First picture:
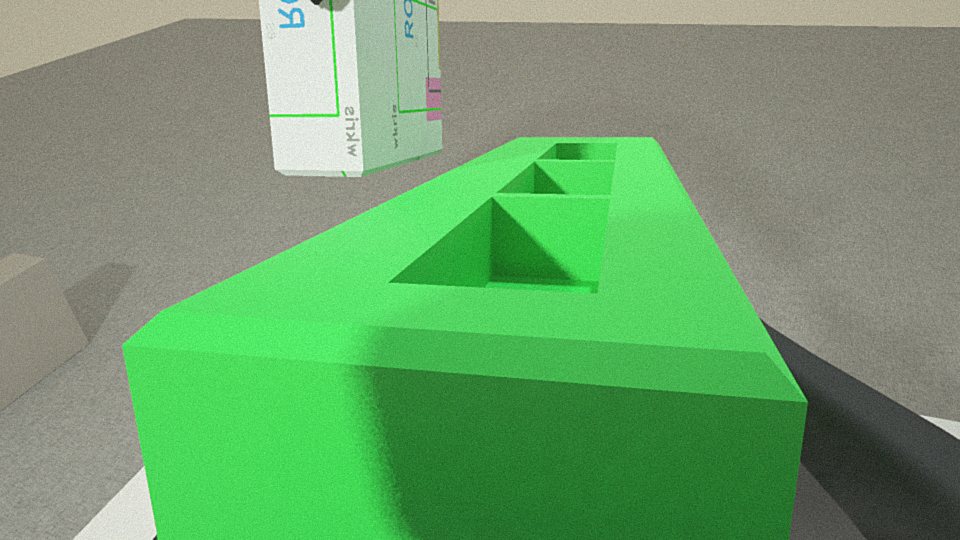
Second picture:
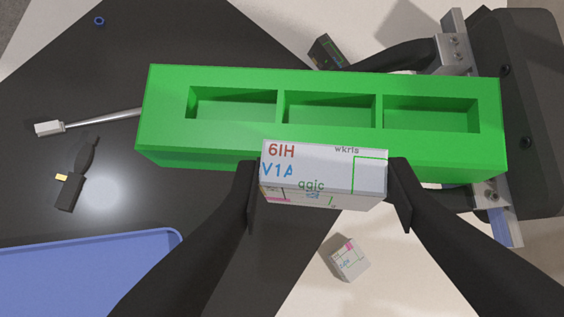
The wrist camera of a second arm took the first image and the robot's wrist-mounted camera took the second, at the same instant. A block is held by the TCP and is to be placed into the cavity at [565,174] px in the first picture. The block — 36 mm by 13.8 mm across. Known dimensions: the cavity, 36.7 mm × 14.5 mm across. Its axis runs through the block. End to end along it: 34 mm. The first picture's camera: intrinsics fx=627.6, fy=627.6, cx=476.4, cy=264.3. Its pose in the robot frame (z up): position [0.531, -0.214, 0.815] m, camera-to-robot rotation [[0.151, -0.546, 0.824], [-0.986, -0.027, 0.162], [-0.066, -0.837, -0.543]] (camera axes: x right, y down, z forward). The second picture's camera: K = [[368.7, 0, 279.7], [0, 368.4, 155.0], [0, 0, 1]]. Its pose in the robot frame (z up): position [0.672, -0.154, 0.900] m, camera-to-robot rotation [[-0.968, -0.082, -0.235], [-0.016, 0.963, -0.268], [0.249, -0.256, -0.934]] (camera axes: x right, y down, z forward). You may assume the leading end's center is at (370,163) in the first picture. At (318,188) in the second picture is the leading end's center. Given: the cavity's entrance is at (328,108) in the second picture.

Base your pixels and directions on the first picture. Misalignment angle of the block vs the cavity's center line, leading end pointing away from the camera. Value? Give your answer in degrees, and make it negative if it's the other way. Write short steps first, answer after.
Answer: If it were straight, the block would be seen about 84° from end-on
It's seen about 84° from end-on
Its rear end leans 84 - 84 = 0°
Final answer: 0
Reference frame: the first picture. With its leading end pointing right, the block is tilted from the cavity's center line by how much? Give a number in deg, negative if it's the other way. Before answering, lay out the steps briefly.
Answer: Leading end at (370,163)
20 mm back along its center line: (363,37)
If it were straight, that would be at (363,37)
The difference has a component of 0.8 px right
At about 6.27 px/mm, that's 0.8 / 6.27 = 0.1 mm
Its rear end leans asin(0.1 / 20) = 0° that way
Final answer: 0
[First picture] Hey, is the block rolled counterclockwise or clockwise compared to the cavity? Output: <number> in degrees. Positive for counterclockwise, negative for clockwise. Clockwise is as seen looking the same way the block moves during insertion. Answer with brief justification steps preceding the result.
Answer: Across its leading end, its midline runs from (338,162) to (403,164)
Matched to the cavity, that would run from (338,163) to (404,163)
So it's rolled about 2° clockwise
Final answer: -2
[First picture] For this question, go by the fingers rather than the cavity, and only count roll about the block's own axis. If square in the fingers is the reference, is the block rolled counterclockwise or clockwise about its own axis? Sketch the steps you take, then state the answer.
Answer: Across its leading end, its midline runs from (338,162) to (403,164)
Square in the fingers, that would run from (337,163) to (405,163)
So it's rolled about 7° clockwise
Final answer: Clockwise
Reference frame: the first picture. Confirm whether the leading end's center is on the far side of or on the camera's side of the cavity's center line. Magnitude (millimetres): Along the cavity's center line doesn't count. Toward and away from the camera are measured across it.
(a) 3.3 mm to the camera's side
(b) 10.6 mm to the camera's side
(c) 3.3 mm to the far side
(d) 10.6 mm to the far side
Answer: d
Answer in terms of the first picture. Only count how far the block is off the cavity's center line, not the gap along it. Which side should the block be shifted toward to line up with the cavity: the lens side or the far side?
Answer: the lens side
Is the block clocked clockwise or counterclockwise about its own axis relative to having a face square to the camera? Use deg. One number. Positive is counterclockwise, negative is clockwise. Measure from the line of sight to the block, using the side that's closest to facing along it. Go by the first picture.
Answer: -24
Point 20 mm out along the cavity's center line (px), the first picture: (567,36)
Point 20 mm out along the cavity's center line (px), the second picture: (333,85)
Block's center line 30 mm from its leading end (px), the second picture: (322,169)
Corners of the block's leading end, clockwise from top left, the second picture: (274,169), (365,177), (364,209), (271,200)
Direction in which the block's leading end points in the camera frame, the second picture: [0.06, 0.27, 0.96]
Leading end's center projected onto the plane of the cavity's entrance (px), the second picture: (318,189)
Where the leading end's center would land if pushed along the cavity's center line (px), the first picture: (371,170)
